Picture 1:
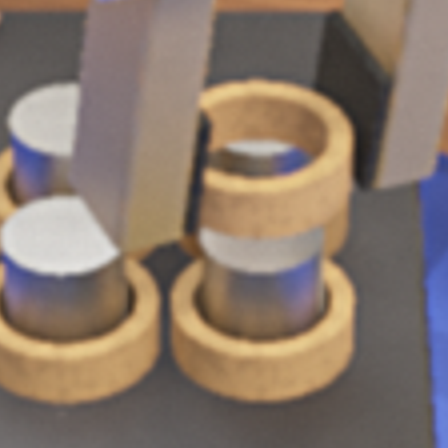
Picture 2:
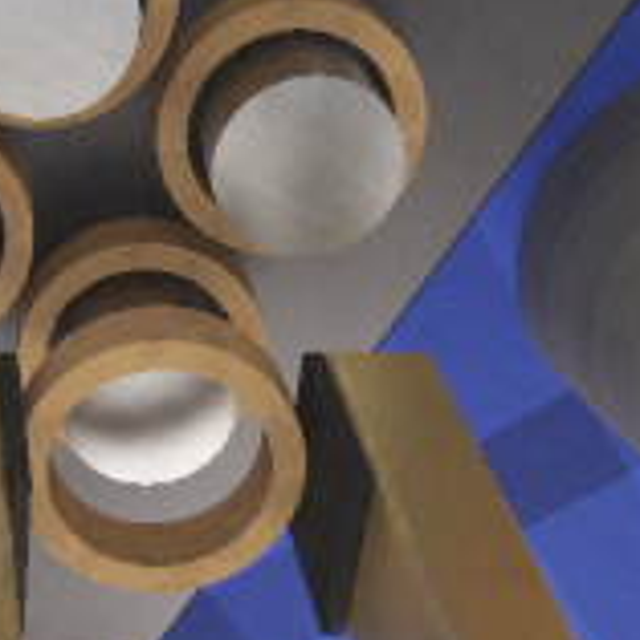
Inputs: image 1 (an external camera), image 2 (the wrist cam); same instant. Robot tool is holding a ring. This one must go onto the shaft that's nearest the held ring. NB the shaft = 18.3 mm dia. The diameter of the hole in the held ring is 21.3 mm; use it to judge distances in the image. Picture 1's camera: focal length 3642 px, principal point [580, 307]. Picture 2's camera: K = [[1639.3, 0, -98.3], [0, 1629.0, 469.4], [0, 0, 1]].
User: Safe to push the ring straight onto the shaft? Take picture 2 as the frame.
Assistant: Not yet. Move the ring 1 mm further from the camera. Then guide it straight on.
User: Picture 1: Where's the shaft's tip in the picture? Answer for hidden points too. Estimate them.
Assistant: [262, 234]
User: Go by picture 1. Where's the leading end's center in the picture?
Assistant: [257, 183]
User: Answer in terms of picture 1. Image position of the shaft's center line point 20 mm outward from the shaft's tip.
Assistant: [262, 125]
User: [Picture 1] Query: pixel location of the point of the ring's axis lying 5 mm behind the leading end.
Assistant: [257, 156]
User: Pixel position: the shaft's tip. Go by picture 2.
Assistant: [147, 407]
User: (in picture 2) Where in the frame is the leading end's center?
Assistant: [153, 431]
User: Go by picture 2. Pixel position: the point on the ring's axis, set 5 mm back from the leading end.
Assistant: [156, 454]
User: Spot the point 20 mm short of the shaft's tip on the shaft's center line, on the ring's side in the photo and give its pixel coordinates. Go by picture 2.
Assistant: [160, 499]
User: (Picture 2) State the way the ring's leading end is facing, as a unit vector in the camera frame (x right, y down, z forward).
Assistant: [0.08, -0.47, 0.88]
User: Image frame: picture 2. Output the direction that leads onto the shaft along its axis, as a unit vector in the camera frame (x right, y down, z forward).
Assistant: [0.07, -0.47, 0.88]
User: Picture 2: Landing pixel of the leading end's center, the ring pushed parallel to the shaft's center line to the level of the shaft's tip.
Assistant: [148, 395]
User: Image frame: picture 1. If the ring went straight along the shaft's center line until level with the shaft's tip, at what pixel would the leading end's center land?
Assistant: [258, 229]
